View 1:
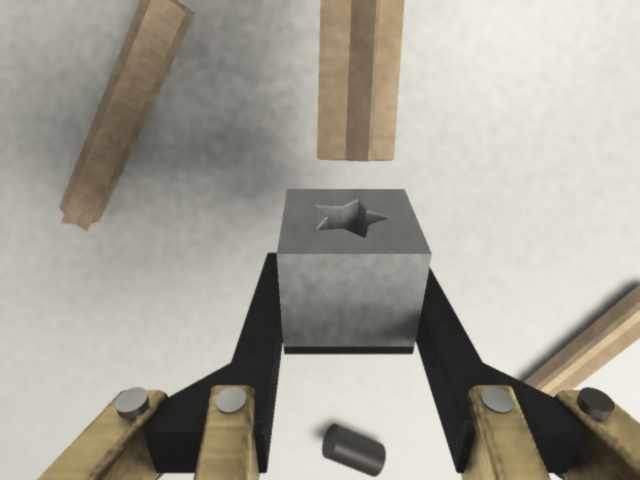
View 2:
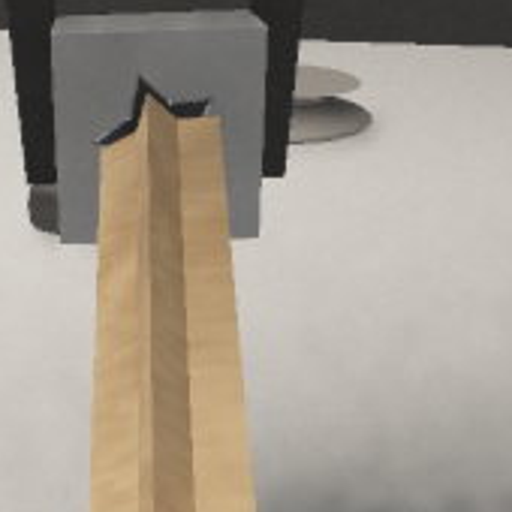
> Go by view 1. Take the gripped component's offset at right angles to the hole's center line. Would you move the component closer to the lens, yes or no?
No
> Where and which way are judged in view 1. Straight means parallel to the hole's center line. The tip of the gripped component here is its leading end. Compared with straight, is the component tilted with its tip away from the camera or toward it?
It's tilted with its tip toward the camera.
